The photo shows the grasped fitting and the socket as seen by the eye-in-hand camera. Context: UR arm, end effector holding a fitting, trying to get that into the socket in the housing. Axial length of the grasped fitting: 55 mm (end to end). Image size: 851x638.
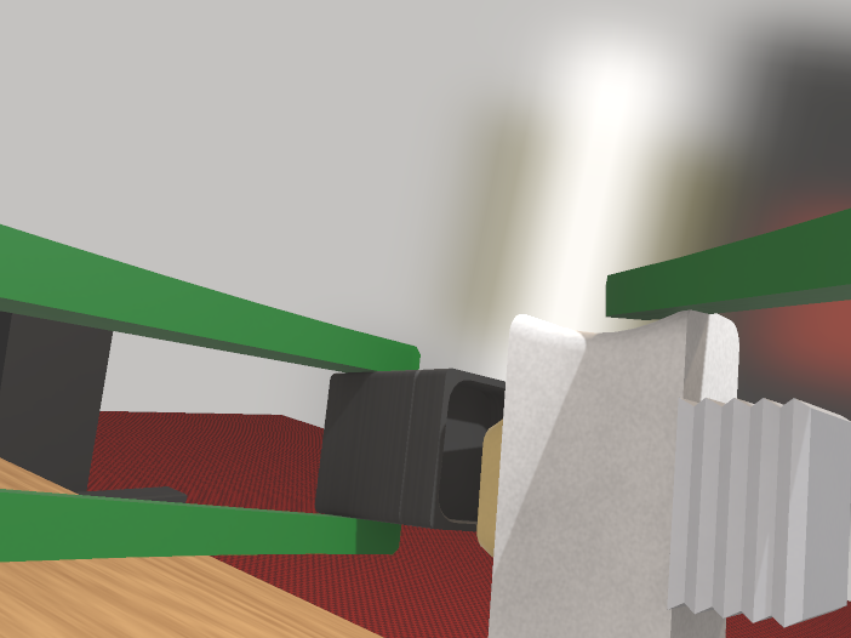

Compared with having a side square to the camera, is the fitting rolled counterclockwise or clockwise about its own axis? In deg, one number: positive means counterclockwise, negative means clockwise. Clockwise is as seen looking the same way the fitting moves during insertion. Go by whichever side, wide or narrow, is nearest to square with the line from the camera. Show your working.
Across its tip, its midline runs from (500,548) to (508,427)
Square to the camera, that would run from (499,548) to (509,427)
So it's rolled about 1° counterclockwise
Final answer: 1
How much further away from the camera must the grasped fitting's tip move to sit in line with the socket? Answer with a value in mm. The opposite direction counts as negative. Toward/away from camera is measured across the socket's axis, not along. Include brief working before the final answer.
Tip at (504,487), socket at (479,453)
Gap along the axis ≈ 8.2 mm
Pushed straight in, it lands at (471,485)
Its miss has a component of 6.0 px towards the camera
Scale that way ≈ 3.9 px/mm
Offset = 6.0 / 3.9 = 1.5 mm
Final answer: 1.5
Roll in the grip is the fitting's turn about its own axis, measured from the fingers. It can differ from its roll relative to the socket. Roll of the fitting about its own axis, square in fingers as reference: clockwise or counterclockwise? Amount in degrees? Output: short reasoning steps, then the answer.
Across its tip, its midline runs from (500,548) to (508,427)
Square in the fingers, that would run from (503,548) to (505,427)
So it's rolled about 6° clockwise
Final answer: Clockwise, 6 degrees
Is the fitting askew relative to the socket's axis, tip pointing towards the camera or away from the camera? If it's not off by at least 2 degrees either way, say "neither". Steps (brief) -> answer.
If it were straight, the fitting would be seen about 47° from end-on
It's seen about 55° from end-on
Its back end leans 55 - 47 = 8° away from the camera, so its tip points towards the camera
Final answer: Towards
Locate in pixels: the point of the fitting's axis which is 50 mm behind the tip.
(793,510)
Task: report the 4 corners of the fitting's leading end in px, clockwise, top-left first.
(484,424), (530,430), (522,547), (475,550)
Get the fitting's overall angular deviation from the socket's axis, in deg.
8 degrees
